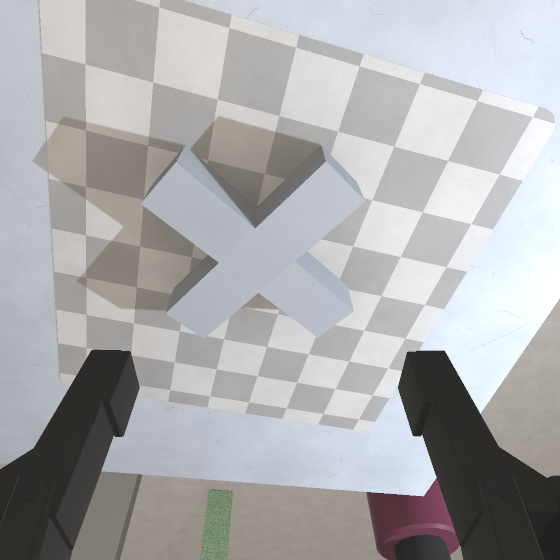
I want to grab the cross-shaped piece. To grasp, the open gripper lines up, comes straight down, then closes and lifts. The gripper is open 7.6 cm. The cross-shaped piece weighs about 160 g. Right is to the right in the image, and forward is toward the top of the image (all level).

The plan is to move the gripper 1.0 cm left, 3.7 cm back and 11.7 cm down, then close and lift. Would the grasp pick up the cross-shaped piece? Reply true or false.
true

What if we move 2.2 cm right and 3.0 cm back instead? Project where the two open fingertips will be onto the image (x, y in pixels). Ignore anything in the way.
(221, 432) and (452, 432)
